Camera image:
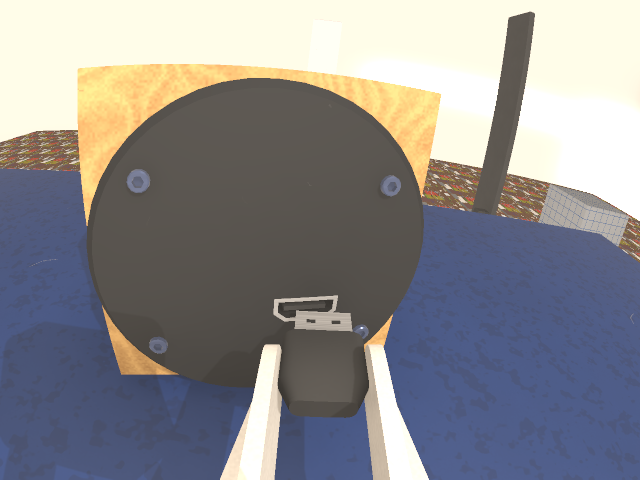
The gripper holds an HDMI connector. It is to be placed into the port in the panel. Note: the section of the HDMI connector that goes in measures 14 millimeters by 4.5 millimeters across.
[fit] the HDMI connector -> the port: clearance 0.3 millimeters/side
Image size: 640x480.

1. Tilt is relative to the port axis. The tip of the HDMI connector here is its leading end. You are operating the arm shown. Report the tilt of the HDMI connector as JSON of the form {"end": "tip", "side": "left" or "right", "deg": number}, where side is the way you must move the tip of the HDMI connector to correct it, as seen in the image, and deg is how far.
{"end": "tip", "side": "left", "deg": 15}

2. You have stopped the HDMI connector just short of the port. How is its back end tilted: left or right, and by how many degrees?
Left, 15°

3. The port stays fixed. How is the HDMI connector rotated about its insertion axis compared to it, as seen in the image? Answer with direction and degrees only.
counterclockwise 3 degrees

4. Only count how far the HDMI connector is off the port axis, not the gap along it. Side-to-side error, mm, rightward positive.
3 mm

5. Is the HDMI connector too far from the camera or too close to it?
Too far from the camera, by 4 mm.

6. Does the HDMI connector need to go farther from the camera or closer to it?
Closer to the camera, by 4 mm.

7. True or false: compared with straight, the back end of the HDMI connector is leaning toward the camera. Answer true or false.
true

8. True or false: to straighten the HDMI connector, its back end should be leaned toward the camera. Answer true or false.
false

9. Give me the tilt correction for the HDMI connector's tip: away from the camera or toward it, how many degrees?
Toward the camera, 6°
